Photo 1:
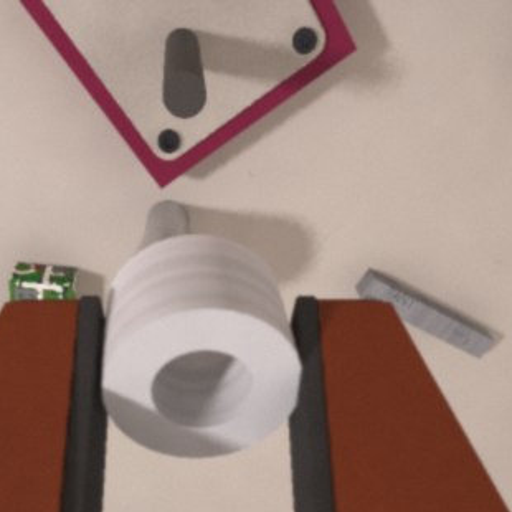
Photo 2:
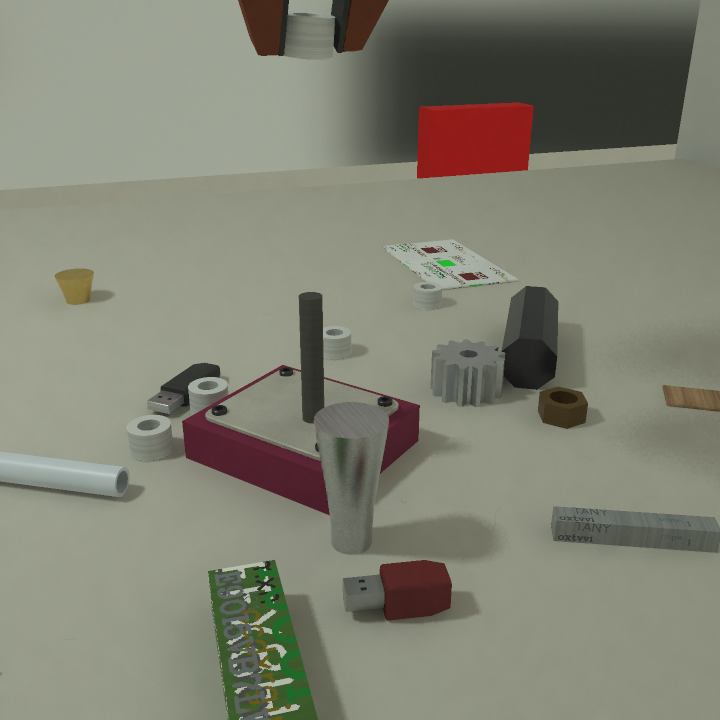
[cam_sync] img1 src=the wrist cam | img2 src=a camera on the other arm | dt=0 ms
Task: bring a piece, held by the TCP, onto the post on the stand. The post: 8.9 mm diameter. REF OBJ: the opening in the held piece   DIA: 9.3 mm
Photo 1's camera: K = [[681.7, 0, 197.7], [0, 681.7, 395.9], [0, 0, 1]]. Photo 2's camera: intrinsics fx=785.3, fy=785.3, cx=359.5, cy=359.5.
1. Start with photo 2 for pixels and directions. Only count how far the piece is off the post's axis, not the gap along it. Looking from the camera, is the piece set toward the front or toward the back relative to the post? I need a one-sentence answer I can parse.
It is set toward the front.
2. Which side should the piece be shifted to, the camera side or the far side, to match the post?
The far side, 1 mm.
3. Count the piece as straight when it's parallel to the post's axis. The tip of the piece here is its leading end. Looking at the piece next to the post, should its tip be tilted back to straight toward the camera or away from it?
Its tip should be tilted back toward the camera.
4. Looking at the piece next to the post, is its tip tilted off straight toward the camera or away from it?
Its tip is tilted off away from the camera.
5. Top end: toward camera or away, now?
toward
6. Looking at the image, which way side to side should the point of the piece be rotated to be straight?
Right
